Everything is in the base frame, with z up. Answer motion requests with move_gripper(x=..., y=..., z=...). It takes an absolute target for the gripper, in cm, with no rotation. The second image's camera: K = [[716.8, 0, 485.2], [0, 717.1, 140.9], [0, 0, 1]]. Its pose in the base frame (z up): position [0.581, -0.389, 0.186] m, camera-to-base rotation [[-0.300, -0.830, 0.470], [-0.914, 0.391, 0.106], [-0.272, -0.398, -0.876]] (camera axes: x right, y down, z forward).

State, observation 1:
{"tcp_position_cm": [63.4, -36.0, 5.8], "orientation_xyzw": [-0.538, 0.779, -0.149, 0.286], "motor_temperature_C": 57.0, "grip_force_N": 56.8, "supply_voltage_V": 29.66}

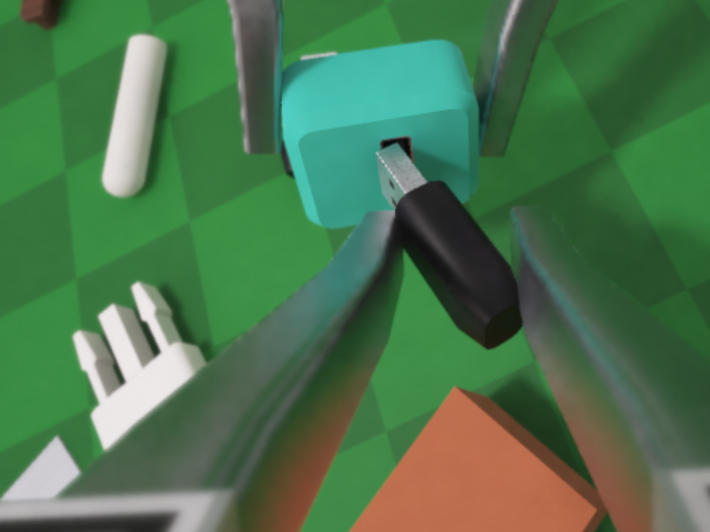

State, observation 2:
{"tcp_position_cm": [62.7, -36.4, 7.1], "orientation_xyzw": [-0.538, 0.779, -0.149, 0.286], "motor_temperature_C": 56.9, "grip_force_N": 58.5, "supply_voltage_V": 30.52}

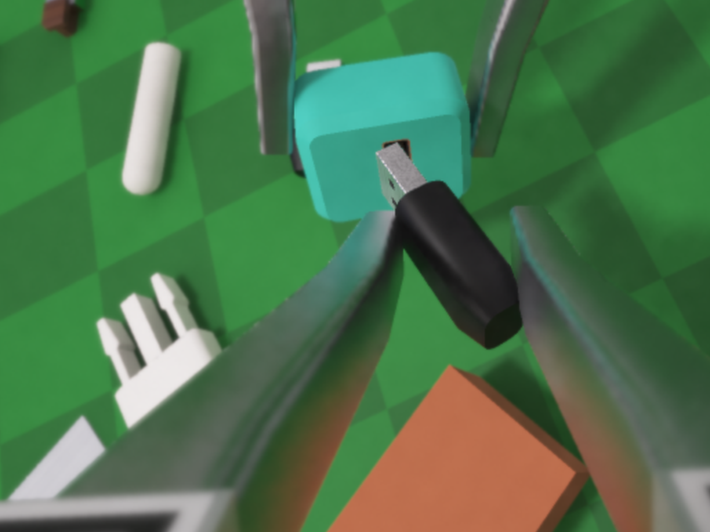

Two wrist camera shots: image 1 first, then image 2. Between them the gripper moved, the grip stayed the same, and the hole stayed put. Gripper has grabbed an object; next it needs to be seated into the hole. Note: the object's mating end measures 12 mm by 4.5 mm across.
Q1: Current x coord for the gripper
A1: 62.7
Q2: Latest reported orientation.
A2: [-0.538, 0.779, -0.149, 0.286]
